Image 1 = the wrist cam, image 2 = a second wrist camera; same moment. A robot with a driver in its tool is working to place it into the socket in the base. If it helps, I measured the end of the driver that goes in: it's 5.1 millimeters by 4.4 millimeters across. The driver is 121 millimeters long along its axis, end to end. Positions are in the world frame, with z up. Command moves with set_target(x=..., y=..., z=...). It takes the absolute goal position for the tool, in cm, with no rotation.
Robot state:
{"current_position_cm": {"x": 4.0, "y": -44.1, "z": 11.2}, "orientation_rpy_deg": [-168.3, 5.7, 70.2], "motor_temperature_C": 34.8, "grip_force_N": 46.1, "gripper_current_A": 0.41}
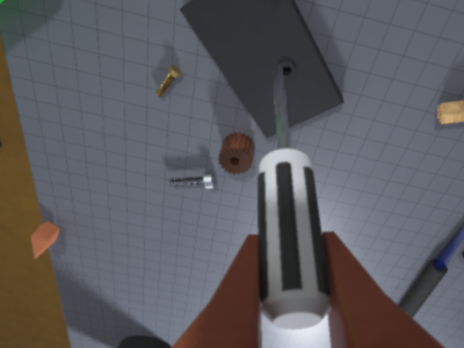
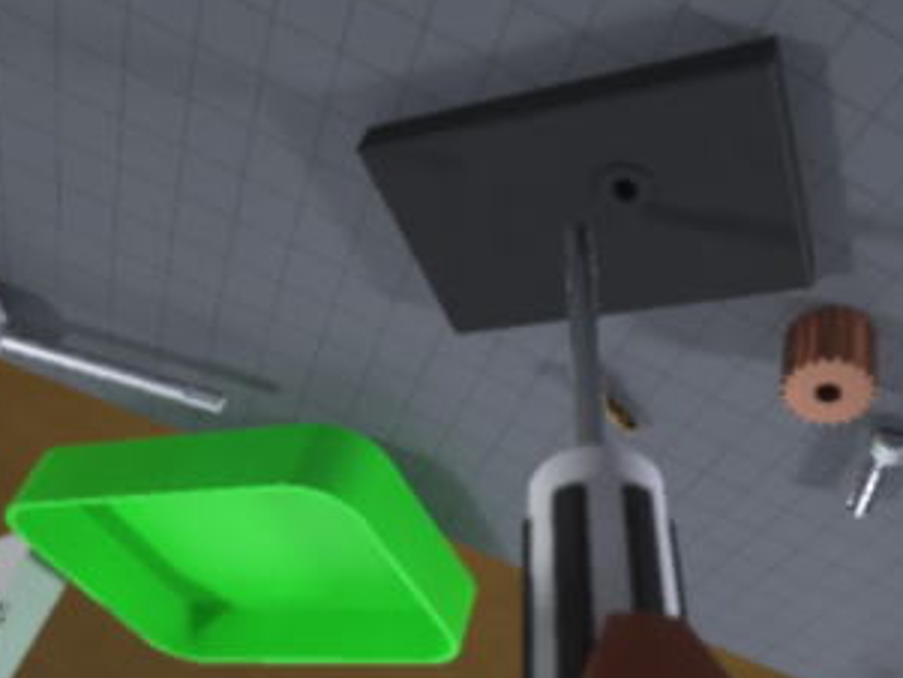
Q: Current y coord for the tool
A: -44.1 cm
